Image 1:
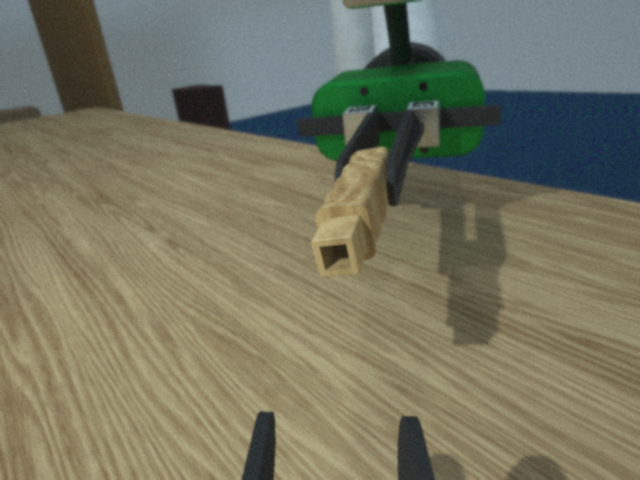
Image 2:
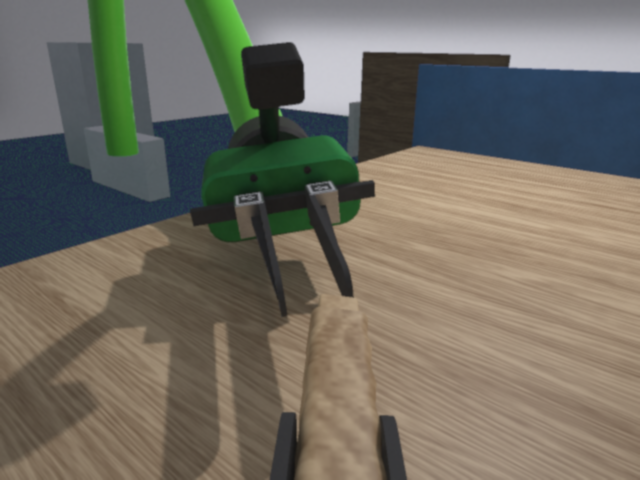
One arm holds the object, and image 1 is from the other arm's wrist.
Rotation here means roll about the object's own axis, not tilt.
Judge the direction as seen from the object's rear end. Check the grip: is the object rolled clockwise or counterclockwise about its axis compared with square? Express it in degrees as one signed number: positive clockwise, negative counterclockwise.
6.5
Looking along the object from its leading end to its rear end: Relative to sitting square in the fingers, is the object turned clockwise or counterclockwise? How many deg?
6.5° counterclockwise
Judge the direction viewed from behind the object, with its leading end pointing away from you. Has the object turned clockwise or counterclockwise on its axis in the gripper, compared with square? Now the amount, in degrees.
6.5° clockwise
